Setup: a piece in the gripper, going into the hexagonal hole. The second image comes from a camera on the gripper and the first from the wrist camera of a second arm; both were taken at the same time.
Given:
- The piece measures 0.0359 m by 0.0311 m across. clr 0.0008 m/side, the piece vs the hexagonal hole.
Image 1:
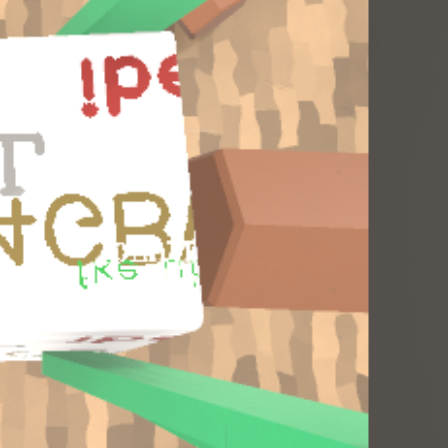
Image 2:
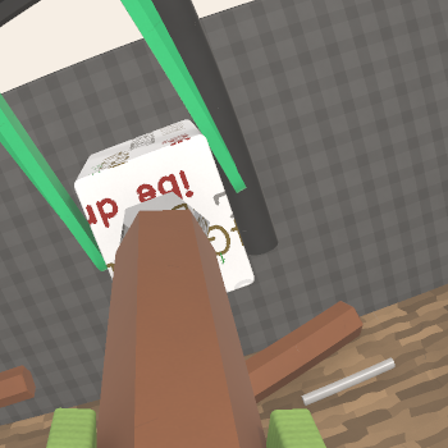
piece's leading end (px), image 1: (189, 230)
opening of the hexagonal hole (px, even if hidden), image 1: (124, 231)
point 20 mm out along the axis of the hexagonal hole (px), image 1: (225, 229)
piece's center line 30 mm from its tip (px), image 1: (334, 235)
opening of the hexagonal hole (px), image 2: (163, 239)
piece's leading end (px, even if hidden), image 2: (165, 249)
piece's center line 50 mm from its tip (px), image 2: (170, 316)
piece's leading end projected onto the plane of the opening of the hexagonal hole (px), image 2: (163, 239)
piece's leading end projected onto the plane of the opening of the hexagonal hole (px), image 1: (124, 231)
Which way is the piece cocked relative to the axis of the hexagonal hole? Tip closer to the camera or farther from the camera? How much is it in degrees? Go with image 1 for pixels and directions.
closer, 4°
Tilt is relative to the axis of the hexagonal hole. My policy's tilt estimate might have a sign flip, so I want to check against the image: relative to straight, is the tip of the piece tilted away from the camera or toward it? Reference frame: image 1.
The tip is tilted toward the camera.
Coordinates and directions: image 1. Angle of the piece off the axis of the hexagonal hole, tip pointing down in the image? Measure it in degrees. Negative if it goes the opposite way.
-4
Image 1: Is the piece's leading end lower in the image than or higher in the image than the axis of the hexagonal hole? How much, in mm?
lower, 0.1 mm
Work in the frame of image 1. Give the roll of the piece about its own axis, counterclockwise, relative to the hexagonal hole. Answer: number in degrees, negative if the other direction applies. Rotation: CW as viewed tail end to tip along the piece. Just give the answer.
-19
